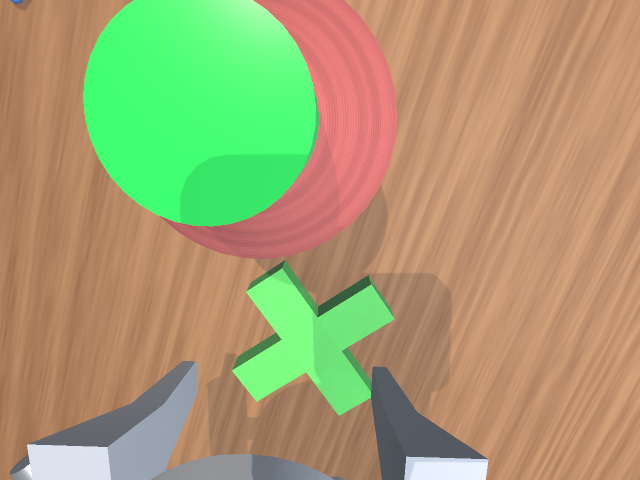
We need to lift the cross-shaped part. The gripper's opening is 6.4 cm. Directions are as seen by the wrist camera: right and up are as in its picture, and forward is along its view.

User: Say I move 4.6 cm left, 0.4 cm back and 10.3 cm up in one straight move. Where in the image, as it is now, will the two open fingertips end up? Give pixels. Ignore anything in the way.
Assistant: (64, 90) and (243, 94)

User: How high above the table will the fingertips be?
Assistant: 3.0 cm

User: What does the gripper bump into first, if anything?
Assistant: The bottle

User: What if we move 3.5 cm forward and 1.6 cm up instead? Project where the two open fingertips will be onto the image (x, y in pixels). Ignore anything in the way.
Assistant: (219, 315) and (362, 319)

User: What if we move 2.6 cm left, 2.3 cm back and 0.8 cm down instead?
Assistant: (93, 424) and (297, 431)

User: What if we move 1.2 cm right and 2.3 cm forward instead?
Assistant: (240, 358) and (393, 363)

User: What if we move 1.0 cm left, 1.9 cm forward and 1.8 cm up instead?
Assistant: (186, 318) and (342, 323)

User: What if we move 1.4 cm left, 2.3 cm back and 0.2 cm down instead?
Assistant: (133, 404) and (337, 410)

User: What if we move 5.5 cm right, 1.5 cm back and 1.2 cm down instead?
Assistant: (348, 428) and (542, 434)
